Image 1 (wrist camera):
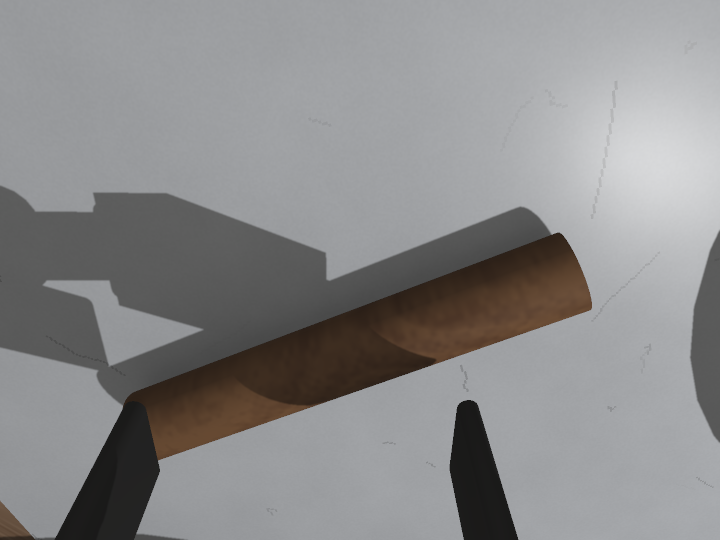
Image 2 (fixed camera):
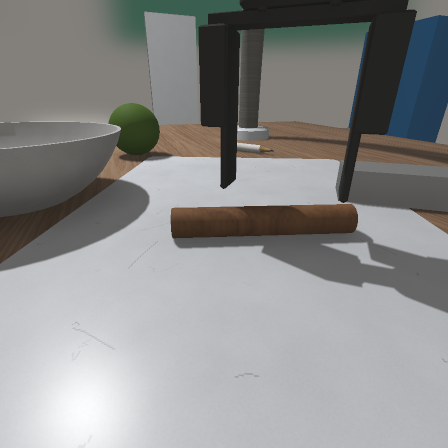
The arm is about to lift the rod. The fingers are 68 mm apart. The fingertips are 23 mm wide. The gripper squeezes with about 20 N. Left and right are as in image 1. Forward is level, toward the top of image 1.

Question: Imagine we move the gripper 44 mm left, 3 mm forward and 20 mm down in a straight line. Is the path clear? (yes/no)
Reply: no
